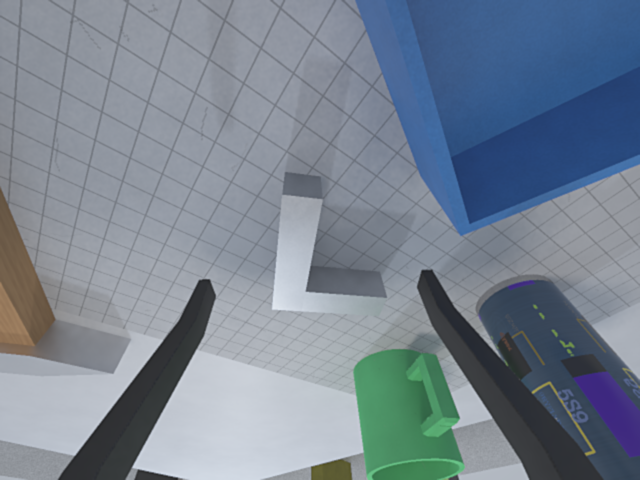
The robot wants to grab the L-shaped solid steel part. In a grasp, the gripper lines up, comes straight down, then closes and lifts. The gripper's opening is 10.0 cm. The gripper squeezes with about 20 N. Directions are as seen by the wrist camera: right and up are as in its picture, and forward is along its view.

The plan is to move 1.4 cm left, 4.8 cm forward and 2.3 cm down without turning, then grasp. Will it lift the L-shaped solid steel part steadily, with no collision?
No.

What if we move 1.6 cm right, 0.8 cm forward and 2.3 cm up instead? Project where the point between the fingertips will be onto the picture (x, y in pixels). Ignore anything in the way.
(347, 236)

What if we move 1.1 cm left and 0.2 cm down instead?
(293, 288)
